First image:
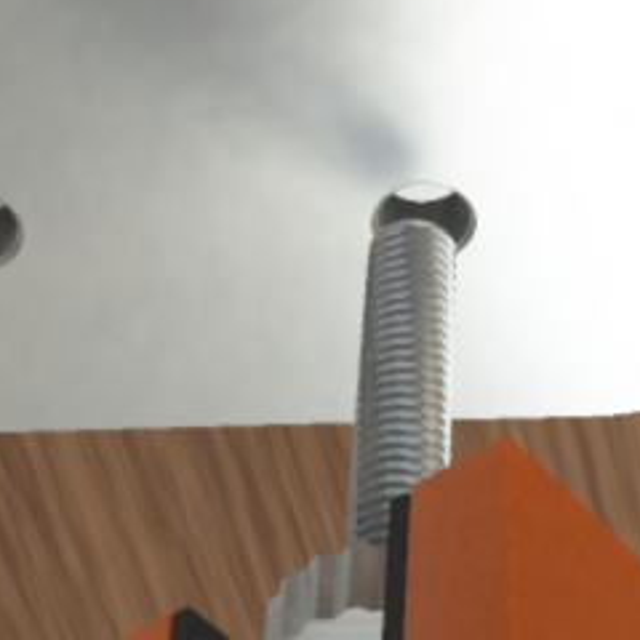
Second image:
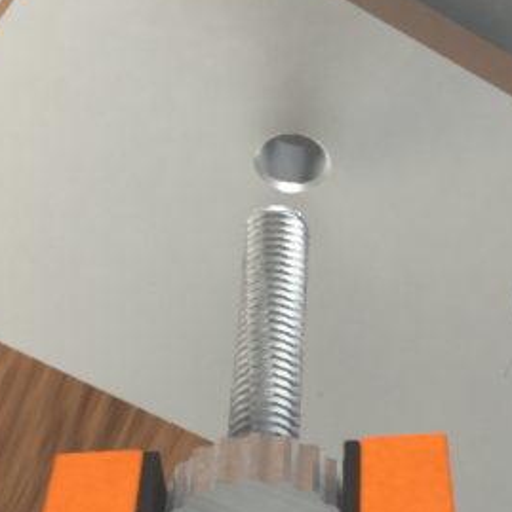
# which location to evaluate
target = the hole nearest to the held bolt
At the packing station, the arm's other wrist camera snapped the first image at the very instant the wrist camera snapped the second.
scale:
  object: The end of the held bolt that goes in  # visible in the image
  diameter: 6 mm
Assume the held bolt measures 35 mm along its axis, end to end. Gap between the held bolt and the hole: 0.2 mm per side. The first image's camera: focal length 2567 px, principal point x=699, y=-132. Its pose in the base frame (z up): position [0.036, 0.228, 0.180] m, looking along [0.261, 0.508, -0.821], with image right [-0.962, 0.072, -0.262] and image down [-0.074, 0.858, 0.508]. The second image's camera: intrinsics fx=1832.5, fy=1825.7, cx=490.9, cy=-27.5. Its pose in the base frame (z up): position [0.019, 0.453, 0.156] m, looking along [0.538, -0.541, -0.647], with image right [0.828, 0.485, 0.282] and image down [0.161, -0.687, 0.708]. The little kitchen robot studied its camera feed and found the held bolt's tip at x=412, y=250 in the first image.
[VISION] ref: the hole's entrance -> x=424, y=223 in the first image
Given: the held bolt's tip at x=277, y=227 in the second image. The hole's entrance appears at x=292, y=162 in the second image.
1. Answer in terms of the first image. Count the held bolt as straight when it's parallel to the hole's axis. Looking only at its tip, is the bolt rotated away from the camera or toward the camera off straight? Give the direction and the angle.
Toward the camera, 2°
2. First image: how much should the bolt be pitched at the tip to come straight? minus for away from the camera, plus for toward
-2°
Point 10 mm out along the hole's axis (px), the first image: x=425, y=323
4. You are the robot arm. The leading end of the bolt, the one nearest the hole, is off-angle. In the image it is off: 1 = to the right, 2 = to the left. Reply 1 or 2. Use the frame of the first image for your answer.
1
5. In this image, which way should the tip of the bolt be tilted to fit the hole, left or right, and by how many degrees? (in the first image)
Left, 3 degrees
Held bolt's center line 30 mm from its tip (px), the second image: x=260, y=486
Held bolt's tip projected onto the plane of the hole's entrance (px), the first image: x=411, y=191
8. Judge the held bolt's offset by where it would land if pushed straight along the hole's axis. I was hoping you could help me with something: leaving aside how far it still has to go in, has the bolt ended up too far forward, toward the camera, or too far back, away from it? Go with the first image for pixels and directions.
forward
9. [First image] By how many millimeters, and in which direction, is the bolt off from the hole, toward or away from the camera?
2.8 mm toward the camera
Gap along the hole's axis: 6.0 mm
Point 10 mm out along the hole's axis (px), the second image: x=281, y=235
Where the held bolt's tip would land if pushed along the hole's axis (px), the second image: x=283, y=184
